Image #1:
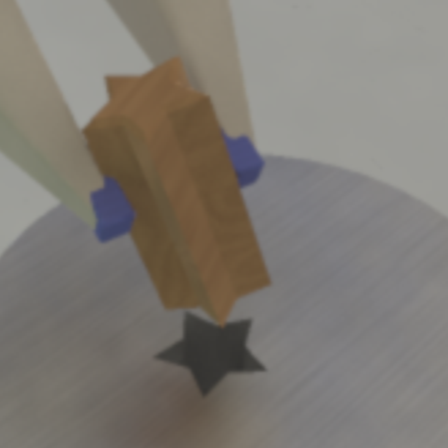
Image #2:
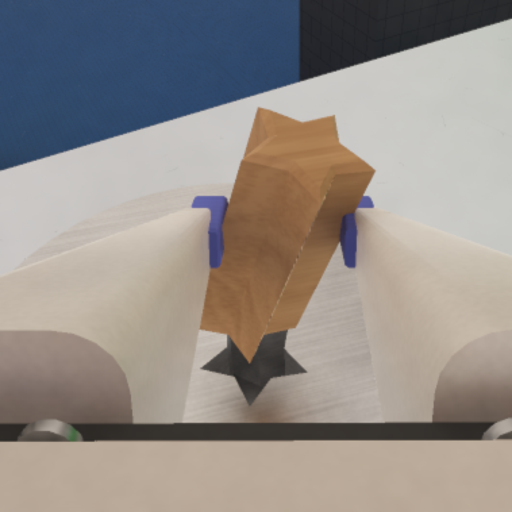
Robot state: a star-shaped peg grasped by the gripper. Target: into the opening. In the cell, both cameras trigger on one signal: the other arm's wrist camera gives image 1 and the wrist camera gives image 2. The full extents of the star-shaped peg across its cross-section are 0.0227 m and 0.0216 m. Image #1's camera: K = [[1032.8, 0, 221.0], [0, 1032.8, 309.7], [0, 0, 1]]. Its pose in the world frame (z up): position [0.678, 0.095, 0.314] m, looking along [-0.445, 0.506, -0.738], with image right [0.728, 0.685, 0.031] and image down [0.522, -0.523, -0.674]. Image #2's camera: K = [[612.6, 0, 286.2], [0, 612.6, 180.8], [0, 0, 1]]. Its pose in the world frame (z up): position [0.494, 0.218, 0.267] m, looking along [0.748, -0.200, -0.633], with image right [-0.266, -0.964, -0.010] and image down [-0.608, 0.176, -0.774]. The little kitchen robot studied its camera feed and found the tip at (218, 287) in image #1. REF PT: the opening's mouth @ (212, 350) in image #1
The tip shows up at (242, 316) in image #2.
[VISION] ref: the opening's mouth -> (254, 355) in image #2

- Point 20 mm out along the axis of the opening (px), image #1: (214, 286)
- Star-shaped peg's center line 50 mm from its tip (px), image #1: (145, 104)
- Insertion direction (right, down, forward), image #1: [-0.03, 0.67, 0.74]
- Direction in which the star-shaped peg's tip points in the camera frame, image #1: [0.25, 0.61, 0.75]
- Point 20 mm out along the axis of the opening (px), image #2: (251, 301)
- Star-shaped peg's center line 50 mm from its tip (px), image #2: (305, 153)
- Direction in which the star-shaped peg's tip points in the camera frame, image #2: [-0.25, 0.68, 0.68]
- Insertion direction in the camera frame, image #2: [0.01, 0.77, 0.63]
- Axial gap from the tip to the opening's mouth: 17 mm
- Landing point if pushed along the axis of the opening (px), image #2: (246, 361)
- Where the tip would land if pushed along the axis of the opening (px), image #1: (215, 341)
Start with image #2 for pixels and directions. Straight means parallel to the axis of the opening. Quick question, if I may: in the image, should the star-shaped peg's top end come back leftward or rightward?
It should come back 15° leftward.
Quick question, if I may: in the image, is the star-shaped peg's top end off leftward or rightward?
It is off 15° rightward.
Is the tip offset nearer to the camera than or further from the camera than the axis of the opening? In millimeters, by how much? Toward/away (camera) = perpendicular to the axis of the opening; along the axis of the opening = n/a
Nearer, 1 mm
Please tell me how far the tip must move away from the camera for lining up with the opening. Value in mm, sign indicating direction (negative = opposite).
+1
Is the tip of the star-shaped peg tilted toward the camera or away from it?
away
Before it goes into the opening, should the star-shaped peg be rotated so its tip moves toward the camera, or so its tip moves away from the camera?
It should be rotated so its tip moves toward the camera.
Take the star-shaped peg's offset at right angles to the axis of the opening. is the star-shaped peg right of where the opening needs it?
no
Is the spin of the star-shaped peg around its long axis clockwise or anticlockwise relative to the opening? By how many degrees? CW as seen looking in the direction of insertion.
Anticlockwise, 12°
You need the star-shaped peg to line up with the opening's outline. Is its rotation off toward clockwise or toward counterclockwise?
It's off toward counterclockwise.
